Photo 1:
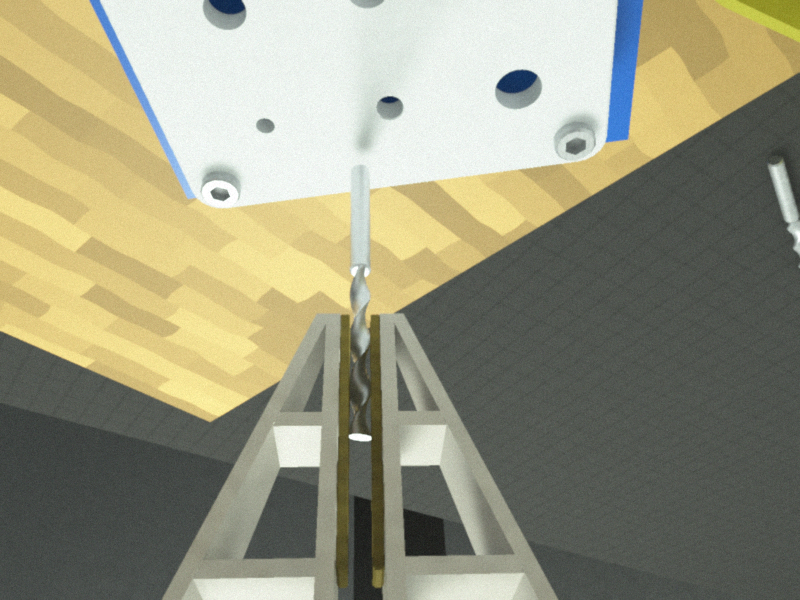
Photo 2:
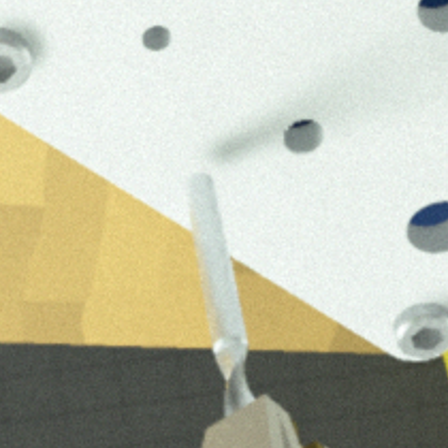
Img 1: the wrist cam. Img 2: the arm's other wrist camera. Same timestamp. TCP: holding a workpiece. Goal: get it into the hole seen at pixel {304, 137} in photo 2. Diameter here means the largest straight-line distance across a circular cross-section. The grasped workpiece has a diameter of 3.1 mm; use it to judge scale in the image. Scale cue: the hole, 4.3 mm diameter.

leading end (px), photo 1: (360, 170)
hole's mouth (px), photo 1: (389, 108)
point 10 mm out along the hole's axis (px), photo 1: (391, 149)
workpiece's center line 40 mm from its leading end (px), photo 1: (360, 372)
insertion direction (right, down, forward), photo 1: [-0.03, -0.77, 0.63]
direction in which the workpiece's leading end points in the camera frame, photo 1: [-0.03, -0.77, 0.63]
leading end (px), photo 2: (199, 182)
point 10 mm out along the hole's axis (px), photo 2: (324, 203)
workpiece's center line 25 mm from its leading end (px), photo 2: (236, 374)
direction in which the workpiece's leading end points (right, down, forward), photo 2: [-0.06, -0.49, 0.87]
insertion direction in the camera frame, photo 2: [-0.06, -0.48, 0.87]
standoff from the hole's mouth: 3 mm
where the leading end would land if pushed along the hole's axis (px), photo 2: (195, 164)
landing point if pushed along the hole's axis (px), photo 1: (360, 159)

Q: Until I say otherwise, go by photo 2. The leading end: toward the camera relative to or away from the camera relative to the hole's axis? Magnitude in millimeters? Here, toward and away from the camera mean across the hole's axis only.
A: 0 mm

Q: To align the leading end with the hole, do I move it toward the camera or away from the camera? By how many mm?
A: 0 mm

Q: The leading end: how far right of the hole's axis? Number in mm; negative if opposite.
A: -11

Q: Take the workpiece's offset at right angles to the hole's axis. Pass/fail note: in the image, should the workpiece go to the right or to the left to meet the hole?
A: To the right

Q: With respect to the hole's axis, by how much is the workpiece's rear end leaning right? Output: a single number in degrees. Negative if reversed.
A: 0.0
